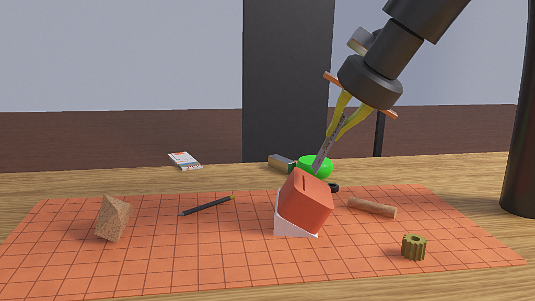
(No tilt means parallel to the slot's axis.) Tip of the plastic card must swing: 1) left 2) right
1

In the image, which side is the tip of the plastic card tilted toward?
Right

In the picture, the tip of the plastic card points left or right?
right

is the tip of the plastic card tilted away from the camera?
no

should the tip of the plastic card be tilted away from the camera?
yes

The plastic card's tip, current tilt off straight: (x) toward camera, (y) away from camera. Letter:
x
